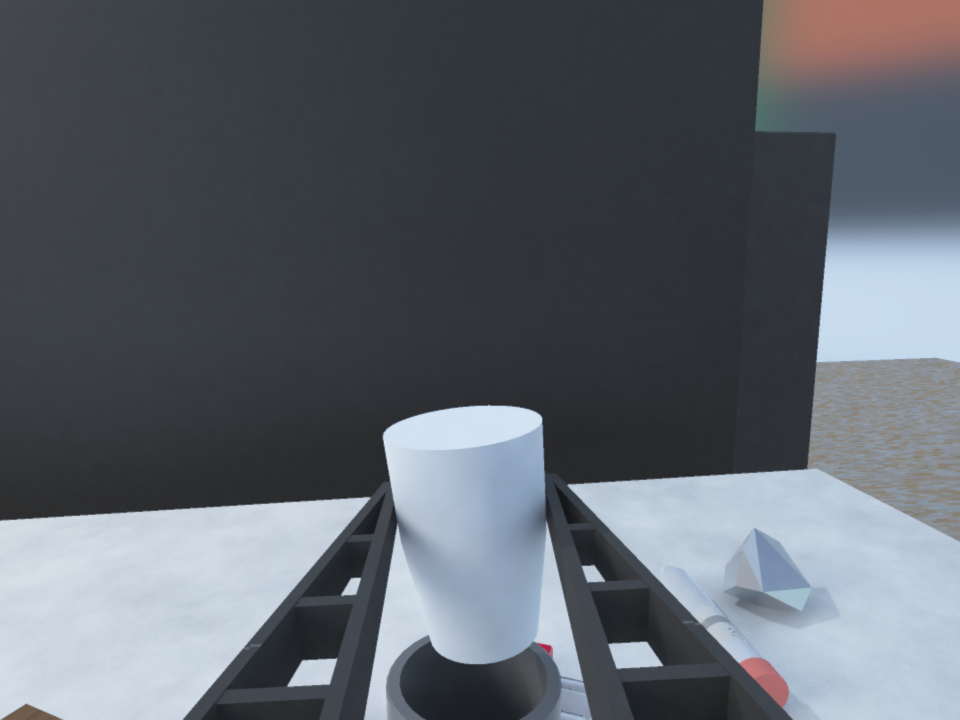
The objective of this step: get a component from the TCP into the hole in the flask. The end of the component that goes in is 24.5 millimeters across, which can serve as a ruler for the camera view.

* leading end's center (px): [484, 629]
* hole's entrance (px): [473, 675]
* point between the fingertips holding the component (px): [470, 488]
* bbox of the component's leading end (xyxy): [430, 600, 538, 664]
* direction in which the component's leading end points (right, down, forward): [0.10, 0.98, 0.16]
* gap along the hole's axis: 8 mm
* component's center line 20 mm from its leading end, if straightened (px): [483, 520]
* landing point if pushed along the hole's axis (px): [484, 670]
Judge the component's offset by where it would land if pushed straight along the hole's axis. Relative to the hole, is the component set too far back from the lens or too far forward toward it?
Too far back from the lens, 1 mm.
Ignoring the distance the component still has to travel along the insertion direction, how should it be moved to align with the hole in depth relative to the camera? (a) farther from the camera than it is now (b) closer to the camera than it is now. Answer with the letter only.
b
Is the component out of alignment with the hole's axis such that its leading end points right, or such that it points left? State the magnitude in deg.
5° right
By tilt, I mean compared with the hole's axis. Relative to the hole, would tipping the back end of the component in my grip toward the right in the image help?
Yes
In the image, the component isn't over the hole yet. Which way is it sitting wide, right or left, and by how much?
Right, 2 mm
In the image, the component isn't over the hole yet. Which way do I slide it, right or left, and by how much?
Left, 2 mm
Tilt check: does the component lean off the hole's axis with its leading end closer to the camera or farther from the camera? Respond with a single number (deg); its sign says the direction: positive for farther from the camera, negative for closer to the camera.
-1
